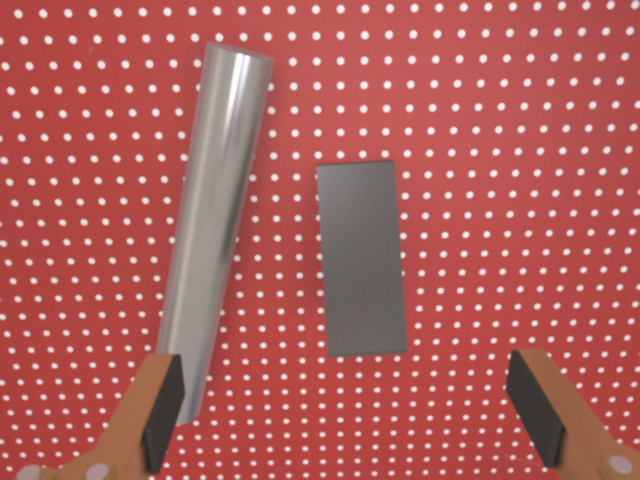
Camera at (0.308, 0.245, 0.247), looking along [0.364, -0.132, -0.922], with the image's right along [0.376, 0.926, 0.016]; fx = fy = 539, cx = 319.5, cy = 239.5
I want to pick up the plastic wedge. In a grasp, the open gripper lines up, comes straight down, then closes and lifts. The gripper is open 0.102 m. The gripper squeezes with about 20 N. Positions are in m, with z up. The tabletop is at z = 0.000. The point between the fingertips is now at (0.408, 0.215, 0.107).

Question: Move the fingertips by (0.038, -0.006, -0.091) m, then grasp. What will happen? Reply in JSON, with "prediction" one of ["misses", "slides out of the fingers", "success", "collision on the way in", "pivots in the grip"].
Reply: {"prediction": "success"}
